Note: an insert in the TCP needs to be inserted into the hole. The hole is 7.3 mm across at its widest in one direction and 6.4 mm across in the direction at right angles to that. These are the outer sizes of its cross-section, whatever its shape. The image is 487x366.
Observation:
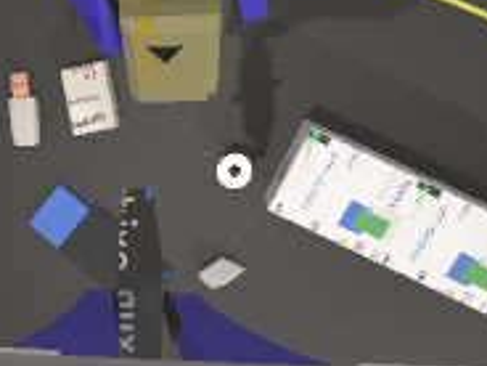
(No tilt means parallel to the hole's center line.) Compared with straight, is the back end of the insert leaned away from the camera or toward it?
Away from the camera
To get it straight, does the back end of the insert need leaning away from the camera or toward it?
Toward the camera
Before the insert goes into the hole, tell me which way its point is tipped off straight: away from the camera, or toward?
Toward
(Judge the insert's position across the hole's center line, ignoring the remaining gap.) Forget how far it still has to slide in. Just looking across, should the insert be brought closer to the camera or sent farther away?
closer
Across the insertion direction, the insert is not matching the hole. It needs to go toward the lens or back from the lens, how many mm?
Toward the lens, 4.0 mm.
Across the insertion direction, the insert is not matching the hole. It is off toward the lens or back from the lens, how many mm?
Back from the lens, 4.0 mm.
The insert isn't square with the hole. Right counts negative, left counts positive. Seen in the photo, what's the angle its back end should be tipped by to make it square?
3°
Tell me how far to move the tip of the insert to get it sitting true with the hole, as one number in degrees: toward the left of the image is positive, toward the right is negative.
-3°
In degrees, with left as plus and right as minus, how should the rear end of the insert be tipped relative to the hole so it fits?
+3°
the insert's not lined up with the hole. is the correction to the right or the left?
to the right
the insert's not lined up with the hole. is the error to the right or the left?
to the left
